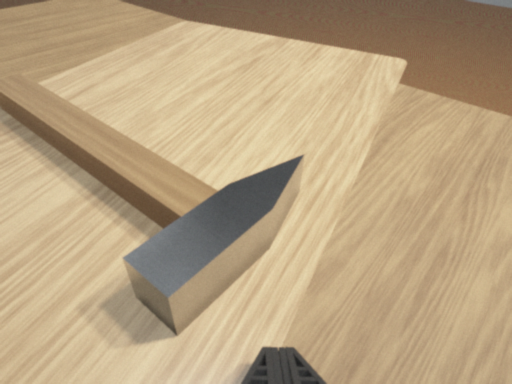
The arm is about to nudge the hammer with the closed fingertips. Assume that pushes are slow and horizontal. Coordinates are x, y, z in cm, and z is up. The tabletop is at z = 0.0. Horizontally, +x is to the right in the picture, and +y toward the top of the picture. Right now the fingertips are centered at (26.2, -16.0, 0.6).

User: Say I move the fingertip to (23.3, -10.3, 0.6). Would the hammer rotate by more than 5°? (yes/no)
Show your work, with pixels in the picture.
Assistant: The push goes from (277, 358) to (210, 235).
In the picture, it goes mostly up.
The center of mass is at (202, 221). Projected to the push's height, it's at (203, 230).
The push's line passes through the center of mass.
Pushing up, through the center of mass, slides it with almost no turn.
Answer: no

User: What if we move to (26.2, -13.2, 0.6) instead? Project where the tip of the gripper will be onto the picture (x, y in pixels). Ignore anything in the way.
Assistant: (274, 289)

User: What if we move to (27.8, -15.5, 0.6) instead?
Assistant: (320, 344)
